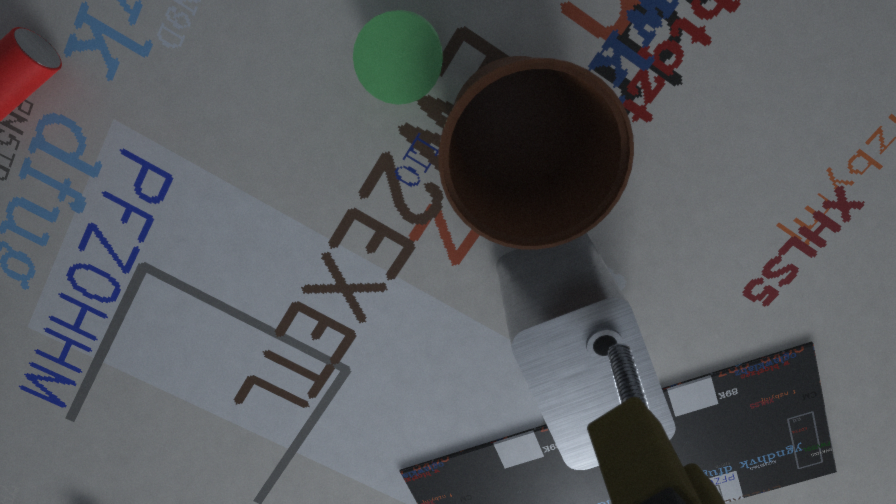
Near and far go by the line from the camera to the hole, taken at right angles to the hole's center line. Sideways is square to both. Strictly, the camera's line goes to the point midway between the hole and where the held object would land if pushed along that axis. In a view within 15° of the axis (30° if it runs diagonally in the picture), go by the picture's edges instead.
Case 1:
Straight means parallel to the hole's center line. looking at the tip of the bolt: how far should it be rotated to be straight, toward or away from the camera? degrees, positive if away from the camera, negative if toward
+6°
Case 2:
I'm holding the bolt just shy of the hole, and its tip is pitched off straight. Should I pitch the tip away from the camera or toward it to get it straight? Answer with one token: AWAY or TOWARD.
AWAY
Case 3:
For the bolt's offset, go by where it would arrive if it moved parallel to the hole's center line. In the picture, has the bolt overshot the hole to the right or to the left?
It has overshot to the right.
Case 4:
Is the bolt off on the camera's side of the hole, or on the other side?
the camera's side
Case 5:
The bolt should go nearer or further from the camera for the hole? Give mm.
Further, 0.7 mm.
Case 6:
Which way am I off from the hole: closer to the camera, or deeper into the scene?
Closer to the camera.
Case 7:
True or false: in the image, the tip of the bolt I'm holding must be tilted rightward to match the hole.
False
